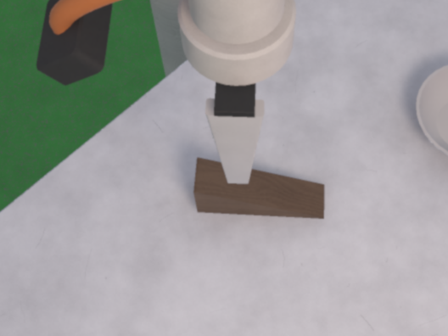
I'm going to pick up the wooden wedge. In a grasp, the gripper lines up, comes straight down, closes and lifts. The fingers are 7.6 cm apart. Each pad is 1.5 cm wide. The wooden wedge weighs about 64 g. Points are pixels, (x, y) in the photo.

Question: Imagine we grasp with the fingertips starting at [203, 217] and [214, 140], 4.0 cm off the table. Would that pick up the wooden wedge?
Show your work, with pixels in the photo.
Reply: Way in: clear.
The fingers overlap it by 0.7 cm from their tips.
Width at the pads: 3.3 cm
Once gripped, the pads press on it head-on.
Weight: about 64 g
Center of mass: [242, 191], 3.0 cm horizontally from the middle of where it's gripped
The pads can hold that.
Answer: Yes
